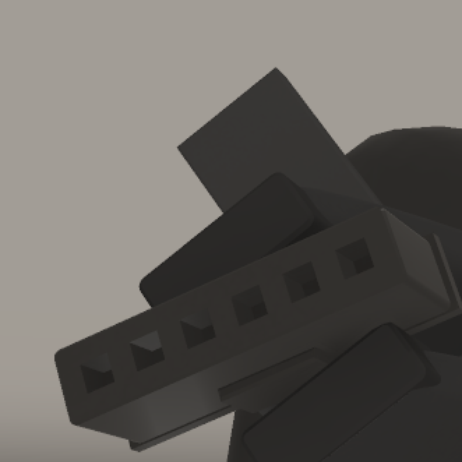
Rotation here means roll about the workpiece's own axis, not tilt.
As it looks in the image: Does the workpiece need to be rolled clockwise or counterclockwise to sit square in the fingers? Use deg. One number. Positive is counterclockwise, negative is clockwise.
+16

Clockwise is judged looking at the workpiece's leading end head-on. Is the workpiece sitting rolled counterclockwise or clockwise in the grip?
Clockwise
